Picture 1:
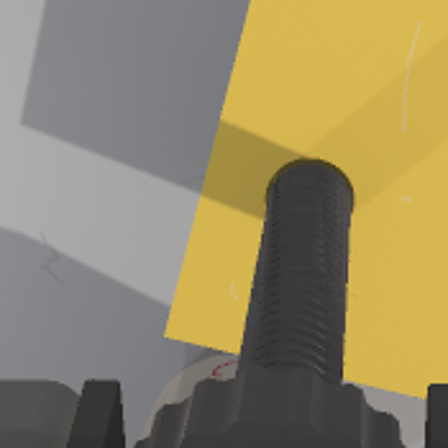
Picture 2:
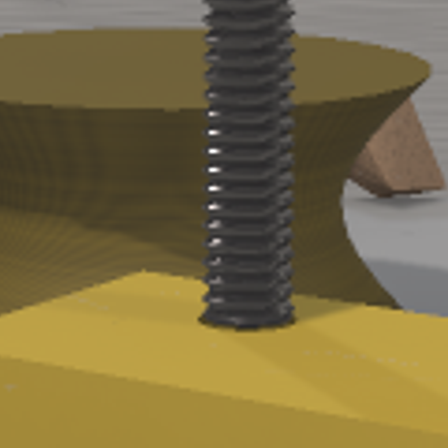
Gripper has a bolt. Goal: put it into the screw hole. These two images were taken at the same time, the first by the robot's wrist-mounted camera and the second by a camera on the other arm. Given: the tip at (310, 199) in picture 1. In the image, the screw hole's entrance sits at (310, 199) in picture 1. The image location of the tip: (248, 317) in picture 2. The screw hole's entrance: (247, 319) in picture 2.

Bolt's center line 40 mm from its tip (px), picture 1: (283, 432)
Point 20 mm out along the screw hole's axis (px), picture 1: (298, 297)
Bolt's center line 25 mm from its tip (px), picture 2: (249, 25)
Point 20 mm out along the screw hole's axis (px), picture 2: (248, 87)
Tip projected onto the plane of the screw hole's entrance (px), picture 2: (248, 319)
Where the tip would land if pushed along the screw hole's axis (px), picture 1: (310, 198)
